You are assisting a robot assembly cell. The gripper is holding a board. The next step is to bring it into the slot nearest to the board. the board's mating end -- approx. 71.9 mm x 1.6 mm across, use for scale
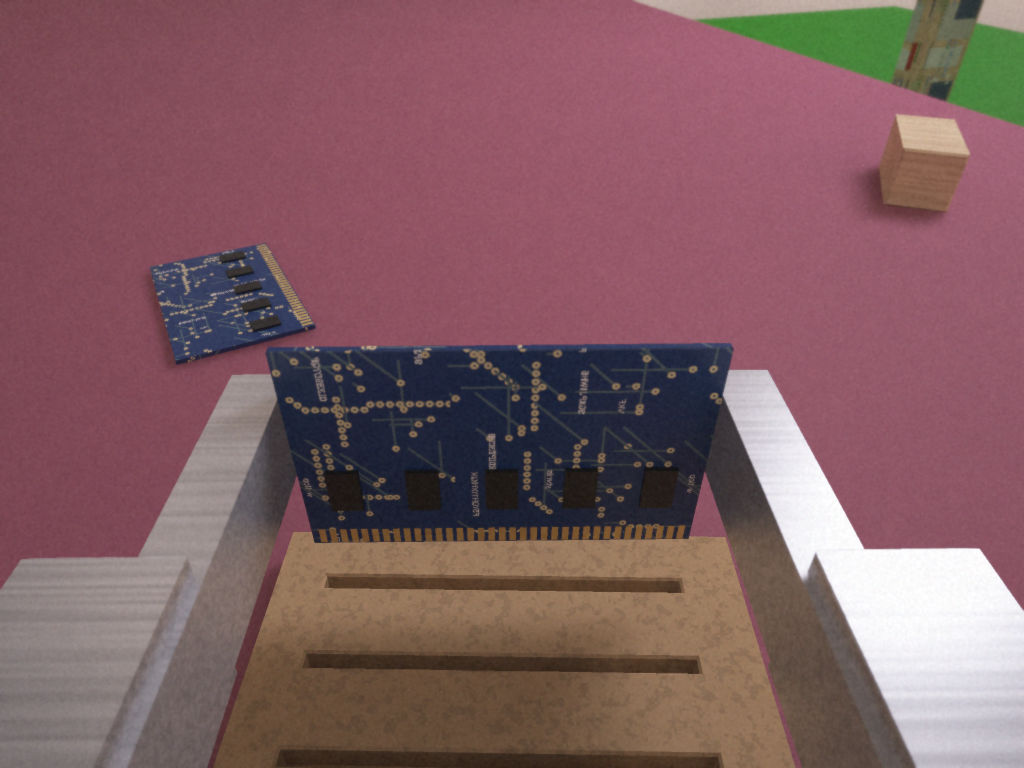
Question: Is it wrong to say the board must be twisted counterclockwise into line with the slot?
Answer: Yes
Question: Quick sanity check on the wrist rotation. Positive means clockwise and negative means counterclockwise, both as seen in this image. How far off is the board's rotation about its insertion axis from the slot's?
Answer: -2°
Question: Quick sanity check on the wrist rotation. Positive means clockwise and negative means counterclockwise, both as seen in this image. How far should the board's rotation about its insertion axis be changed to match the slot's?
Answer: 2°
